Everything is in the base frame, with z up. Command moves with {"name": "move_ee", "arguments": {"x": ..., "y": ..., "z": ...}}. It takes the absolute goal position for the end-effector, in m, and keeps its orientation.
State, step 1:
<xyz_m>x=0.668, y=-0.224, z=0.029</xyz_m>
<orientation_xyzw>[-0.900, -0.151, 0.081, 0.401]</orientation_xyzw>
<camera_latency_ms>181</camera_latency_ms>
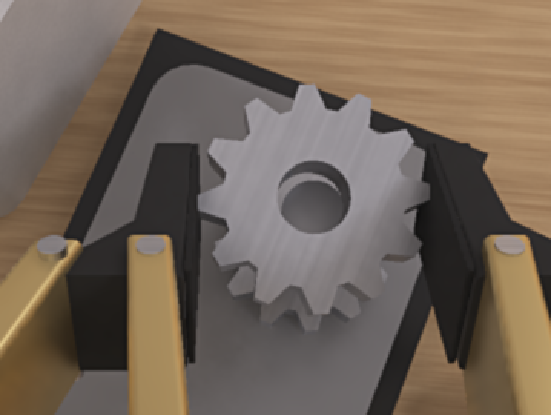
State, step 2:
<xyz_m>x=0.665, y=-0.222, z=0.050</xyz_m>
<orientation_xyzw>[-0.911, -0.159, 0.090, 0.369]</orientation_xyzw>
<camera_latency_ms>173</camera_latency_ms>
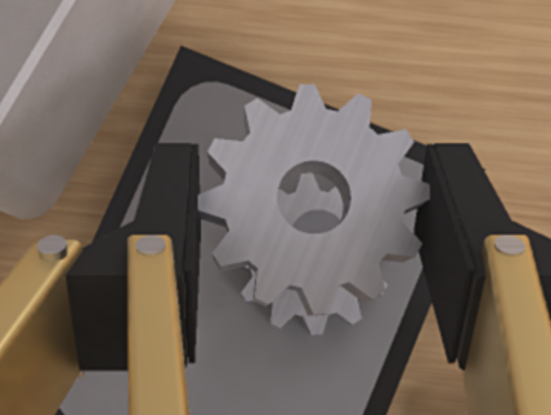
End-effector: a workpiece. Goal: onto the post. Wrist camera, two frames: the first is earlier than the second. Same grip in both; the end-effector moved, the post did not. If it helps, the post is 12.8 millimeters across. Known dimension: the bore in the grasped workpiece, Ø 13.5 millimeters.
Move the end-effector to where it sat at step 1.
{"name": "move_ee", "arguments": {"x": 0.668, "y": -0.224, "z": 0.029}}
